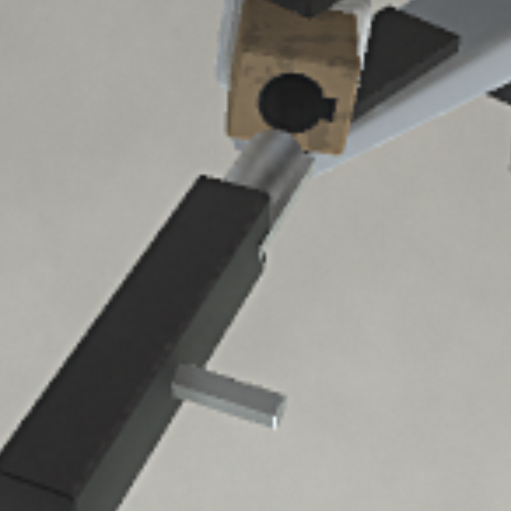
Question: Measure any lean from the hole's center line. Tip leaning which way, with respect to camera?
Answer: Toward the camera.

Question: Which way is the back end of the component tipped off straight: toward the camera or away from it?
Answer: The back end is tipped away from the camera.

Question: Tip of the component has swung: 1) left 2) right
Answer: 2

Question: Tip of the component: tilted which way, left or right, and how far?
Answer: 17° to the right

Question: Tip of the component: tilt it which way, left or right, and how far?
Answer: 17° to the left

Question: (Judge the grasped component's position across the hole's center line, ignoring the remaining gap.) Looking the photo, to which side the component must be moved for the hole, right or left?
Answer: Right

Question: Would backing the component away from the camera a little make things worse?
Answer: No
